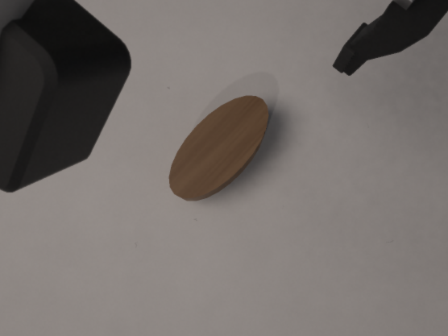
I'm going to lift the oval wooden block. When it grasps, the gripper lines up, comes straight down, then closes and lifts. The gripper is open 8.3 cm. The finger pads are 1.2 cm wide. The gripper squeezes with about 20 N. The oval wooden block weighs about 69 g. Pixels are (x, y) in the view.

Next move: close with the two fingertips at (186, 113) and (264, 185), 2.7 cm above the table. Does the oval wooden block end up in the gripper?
Yes
